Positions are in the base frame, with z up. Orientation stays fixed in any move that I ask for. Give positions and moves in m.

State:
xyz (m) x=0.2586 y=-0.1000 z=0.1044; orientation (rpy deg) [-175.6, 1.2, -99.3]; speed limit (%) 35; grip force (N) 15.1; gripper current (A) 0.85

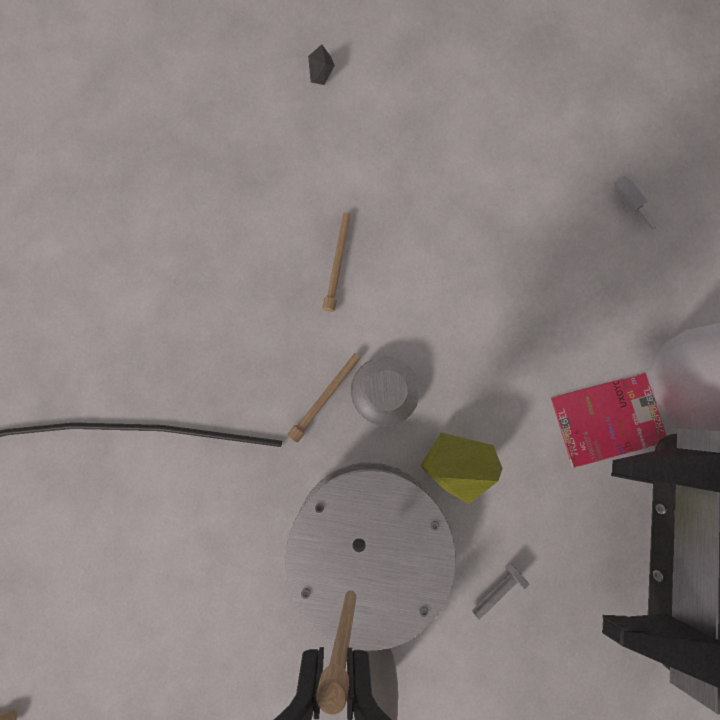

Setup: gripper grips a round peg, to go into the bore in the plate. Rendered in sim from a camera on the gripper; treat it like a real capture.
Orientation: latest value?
[-175.6, 1.2, -99.3]
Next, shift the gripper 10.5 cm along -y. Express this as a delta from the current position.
x=0.0000 y=-0.1050 z=0.0000
